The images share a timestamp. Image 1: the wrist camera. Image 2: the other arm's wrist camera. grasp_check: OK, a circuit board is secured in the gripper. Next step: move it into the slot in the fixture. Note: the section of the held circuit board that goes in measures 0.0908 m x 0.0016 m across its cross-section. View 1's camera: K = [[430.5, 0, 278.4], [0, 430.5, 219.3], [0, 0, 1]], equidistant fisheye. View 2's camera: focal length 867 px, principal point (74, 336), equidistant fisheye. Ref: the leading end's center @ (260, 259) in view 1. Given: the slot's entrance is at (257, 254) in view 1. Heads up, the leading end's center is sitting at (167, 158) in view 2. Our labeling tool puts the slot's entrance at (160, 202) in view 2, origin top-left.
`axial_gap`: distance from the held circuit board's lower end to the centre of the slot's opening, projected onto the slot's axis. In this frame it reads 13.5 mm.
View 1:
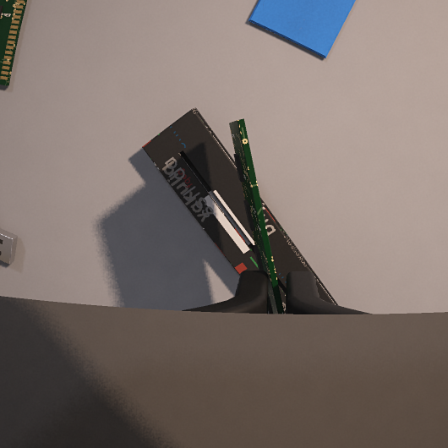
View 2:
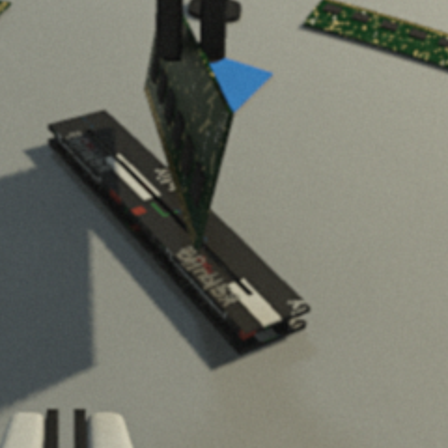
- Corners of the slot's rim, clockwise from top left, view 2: (87, 133), (92, 131), (249, 289), (243, 291)
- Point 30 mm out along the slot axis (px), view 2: (167, 114)
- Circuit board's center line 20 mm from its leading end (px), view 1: (269, 280)
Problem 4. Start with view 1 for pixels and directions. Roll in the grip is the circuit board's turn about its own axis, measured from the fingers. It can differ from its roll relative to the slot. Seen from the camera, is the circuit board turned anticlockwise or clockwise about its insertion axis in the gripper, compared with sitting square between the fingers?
Anticlockwise
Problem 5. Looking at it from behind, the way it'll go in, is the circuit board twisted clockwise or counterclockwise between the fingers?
counterclockwise
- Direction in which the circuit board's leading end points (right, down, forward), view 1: [-0.16, -0.20, 0.97]
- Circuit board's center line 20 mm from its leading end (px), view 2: (180, 97)
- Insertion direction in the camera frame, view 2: [-0.01, 0.70, 0.71]
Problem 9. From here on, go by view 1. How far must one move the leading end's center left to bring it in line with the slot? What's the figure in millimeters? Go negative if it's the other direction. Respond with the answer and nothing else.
1.1
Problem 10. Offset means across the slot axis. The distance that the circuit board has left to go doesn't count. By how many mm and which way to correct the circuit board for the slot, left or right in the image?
1.1 mm left
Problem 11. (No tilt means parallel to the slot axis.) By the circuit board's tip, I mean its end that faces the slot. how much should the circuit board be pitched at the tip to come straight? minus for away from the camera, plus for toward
+5°
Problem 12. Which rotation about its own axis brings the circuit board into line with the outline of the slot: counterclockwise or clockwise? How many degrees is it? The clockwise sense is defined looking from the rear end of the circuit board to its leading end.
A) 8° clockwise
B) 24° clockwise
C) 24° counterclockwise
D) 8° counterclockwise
C
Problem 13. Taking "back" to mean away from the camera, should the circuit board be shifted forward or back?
back
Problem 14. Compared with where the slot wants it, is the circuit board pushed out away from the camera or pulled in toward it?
Pulled in
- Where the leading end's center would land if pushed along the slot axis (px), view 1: (260, 245)
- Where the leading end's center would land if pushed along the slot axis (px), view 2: (164, 195)
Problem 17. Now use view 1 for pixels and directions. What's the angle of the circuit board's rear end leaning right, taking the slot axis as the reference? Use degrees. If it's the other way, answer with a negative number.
6
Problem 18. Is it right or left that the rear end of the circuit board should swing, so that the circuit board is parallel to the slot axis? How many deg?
6° left
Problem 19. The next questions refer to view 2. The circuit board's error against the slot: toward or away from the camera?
Away
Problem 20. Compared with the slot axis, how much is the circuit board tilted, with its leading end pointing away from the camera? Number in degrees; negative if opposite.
-5
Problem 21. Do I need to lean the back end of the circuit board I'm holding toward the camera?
Yes.
